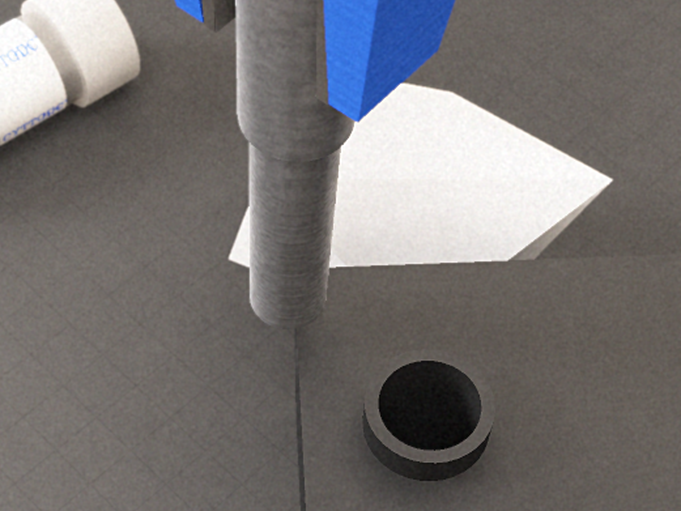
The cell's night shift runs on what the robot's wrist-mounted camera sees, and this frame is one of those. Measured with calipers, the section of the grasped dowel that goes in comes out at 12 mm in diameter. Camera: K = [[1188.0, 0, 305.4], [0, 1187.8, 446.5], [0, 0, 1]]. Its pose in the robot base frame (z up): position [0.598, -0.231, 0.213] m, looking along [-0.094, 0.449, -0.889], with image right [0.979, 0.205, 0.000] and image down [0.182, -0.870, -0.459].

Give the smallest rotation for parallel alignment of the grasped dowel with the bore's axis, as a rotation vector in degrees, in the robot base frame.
[-1, -3, 0]
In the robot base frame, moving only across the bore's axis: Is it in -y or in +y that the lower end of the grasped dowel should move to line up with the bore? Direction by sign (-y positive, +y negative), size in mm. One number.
14.4
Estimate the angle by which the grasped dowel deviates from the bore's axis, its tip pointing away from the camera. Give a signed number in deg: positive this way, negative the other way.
2
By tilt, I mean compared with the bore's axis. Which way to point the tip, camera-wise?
Toward the camera.
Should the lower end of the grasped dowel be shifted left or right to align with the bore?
Right
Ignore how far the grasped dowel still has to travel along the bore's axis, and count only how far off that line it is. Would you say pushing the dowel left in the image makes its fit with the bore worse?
Yes
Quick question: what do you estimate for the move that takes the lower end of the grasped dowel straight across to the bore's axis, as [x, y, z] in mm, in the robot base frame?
[25.0, -14.4, 0.0]
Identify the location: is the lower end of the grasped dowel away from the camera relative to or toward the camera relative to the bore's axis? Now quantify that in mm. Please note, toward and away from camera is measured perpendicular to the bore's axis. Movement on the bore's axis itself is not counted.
Away, 17.4 mm
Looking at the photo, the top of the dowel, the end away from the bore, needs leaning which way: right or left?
left
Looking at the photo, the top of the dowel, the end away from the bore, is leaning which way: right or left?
right
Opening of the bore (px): (429, 404)
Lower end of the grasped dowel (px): (287, 296)
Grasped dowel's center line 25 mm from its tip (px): (292, 198)
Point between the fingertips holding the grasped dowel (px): (305, 32)
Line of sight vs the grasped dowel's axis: 33 deg
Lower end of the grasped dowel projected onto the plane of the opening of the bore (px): (287, 298)
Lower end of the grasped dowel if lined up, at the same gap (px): (430, 403)
